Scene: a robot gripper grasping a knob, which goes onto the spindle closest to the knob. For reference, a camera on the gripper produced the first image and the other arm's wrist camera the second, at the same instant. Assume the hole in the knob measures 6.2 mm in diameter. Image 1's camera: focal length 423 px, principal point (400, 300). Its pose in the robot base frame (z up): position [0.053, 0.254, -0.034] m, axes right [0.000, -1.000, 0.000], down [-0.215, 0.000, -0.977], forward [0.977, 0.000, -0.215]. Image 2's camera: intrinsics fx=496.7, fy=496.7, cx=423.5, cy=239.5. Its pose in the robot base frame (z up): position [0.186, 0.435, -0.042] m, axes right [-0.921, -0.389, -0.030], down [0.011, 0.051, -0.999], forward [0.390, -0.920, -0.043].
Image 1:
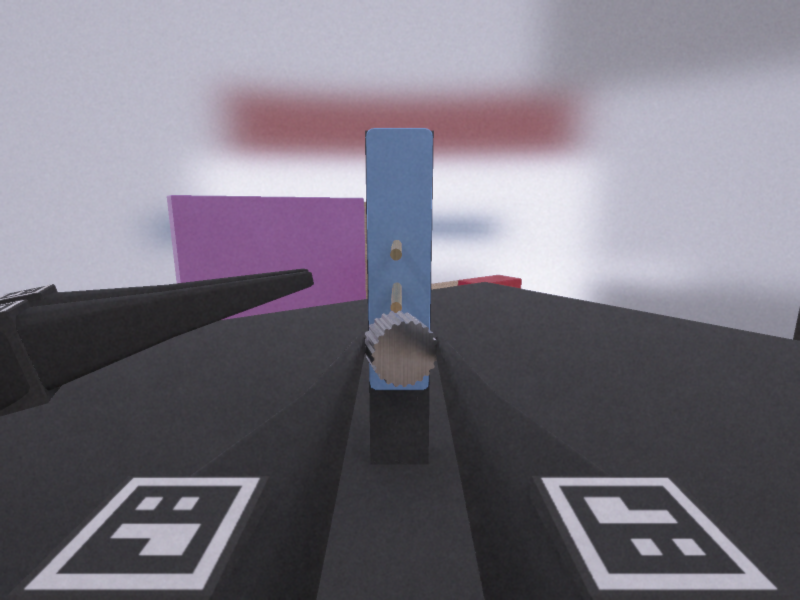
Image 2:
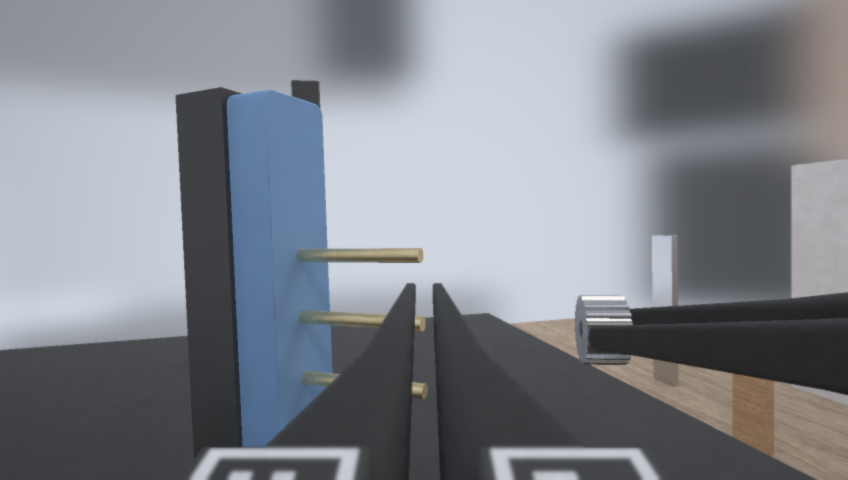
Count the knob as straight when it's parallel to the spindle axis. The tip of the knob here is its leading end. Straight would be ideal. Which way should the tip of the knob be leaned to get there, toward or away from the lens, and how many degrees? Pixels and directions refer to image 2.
Away from the lens, 16.3°
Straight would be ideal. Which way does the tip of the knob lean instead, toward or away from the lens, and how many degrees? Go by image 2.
Toward the lens, 16.3°
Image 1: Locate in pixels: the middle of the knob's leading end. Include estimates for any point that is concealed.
(394, 341)
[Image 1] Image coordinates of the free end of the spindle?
(396, 307)
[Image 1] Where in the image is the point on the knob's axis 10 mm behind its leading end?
(402, 350)
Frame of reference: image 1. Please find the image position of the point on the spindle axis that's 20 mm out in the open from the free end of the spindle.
(395, 317)
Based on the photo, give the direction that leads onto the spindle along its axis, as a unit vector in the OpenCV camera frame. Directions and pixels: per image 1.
[0.00, -0.21, 0.98]
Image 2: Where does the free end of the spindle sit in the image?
(422, 323)
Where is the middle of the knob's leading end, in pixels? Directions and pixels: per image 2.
(580, 329)
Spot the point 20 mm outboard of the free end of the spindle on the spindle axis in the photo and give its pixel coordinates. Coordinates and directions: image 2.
(471, 326)
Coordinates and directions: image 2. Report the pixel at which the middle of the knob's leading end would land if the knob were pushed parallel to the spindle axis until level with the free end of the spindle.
(422, 320)
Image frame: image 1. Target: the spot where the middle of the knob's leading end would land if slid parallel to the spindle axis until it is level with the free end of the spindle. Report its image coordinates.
(396, 305)
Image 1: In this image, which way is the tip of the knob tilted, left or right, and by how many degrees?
Left, 16.5 degrees
